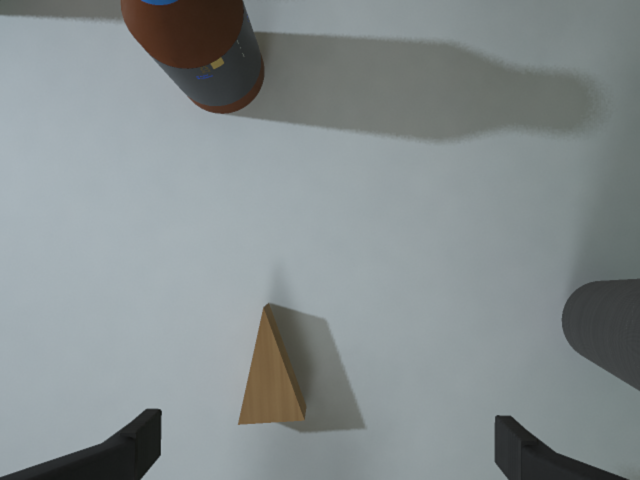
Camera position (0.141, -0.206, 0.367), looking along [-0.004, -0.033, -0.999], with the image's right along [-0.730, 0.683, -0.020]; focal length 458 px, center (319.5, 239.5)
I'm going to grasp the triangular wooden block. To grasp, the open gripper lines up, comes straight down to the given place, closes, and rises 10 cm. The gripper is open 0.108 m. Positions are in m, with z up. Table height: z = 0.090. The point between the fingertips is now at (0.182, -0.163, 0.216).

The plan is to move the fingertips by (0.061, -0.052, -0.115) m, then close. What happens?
A finger hits the triangular wooden block on the way in.
